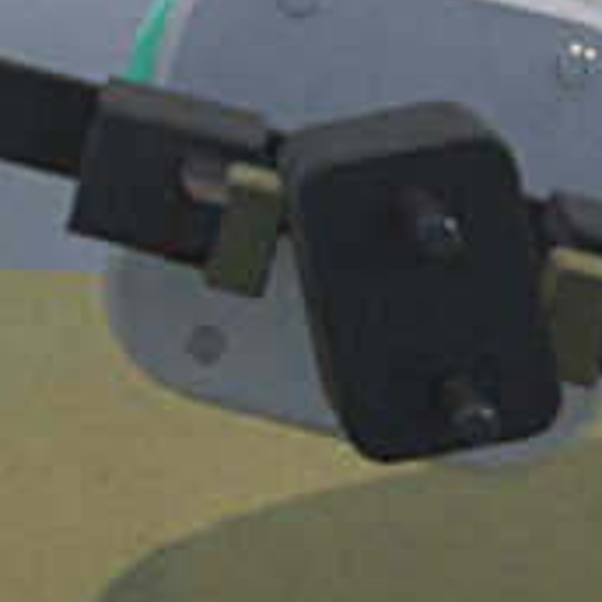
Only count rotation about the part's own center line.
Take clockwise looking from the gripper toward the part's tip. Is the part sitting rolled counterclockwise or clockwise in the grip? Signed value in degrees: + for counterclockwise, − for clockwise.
-26
